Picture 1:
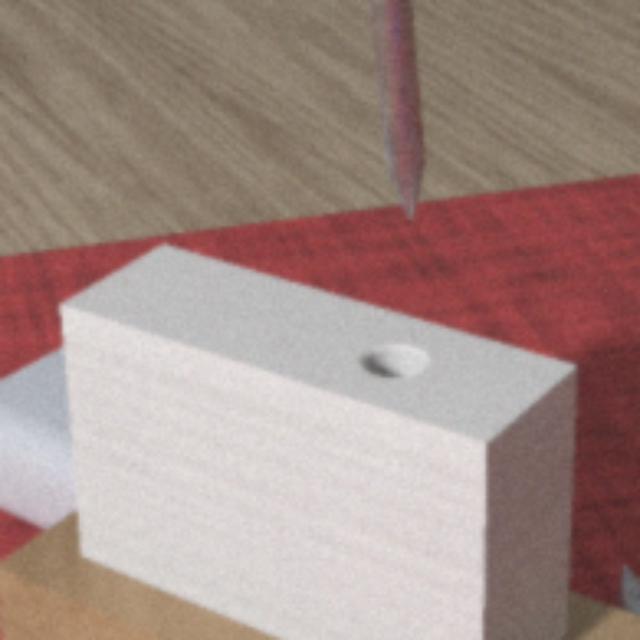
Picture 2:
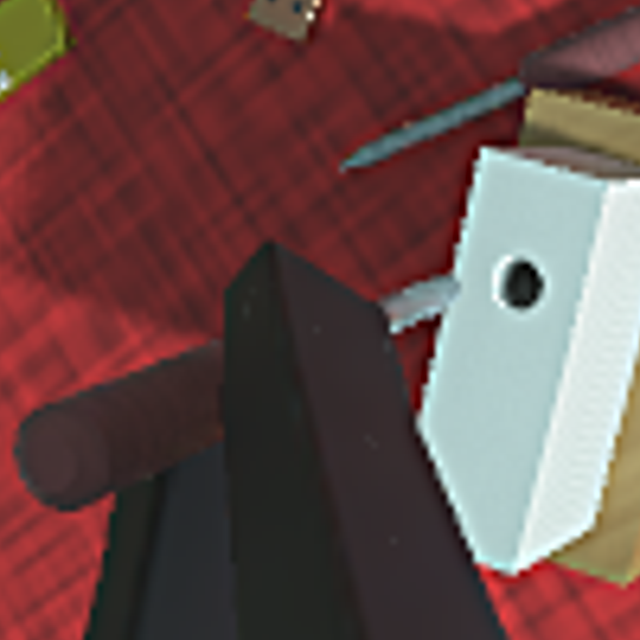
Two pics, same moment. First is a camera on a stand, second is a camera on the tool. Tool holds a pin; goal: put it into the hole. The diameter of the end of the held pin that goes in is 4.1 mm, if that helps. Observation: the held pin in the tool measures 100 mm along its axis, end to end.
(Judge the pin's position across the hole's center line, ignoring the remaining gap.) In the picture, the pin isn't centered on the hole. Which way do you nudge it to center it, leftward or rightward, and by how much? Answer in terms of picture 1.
Leftward, 1.7 mm
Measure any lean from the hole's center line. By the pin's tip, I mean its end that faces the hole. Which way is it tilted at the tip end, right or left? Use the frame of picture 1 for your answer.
right
